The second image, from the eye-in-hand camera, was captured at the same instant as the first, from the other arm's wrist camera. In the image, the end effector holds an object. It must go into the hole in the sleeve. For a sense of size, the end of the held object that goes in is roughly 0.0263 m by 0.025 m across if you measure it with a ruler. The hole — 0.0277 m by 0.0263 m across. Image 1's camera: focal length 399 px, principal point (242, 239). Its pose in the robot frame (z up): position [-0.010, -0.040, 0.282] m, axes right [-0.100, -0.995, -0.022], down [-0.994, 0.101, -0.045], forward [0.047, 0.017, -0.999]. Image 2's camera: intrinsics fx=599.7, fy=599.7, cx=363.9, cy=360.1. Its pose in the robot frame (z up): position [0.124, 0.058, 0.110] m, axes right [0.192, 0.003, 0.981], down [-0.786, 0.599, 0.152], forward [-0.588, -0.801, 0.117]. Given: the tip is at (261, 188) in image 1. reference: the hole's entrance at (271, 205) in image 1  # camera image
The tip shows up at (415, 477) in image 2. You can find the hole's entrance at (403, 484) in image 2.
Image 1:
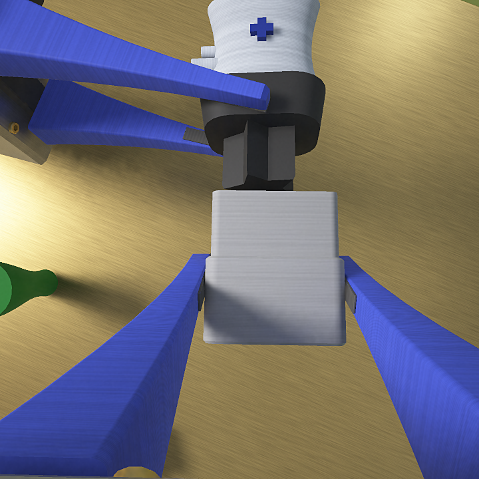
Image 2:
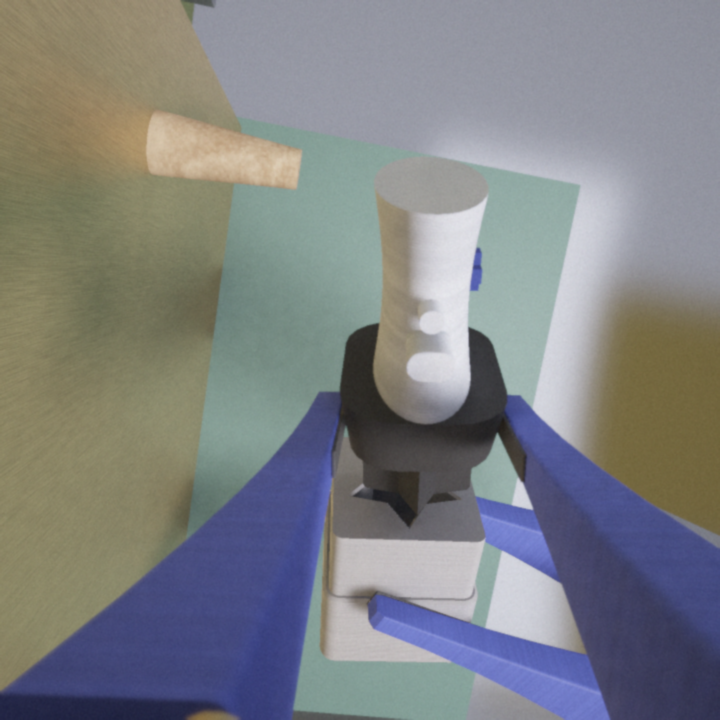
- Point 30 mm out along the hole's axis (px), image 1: (272, 125)
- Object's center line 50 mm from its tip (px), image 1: (262, 63)
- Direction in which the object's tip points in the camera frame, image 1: [-0.02, 0.97, -0.24]
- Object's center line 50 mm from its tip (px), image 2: (424, 297)
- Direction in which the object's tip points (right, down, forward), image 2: [0.01, 0.86, 0.51]
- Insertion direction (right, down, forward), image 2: [-0.07, 0.86, 0.50]
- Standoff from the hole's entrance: 5.7 mm
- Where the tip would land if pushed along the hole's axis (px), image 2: (412, 494)
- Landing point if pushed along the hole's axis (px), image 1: (261, 204)
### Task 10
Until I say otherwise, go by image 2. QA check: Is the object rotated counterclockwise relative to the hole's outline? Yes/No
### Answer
No
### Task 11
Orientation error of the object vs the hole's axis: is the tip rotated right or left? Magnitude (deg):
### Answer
Right, 4°
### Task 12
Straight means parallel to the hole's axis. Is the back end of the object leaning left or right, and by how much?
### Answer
Left, 4°
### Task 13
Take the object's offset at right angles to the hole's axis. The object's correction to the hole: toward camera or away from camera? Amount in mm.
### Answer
Away from camera, 3.2 mm.
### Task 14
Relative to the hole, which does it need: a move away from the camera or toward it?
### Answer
away
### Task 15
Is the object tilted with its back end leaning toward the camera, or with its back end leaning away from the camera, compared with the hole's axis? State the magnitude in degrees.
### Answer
Toward, 1°
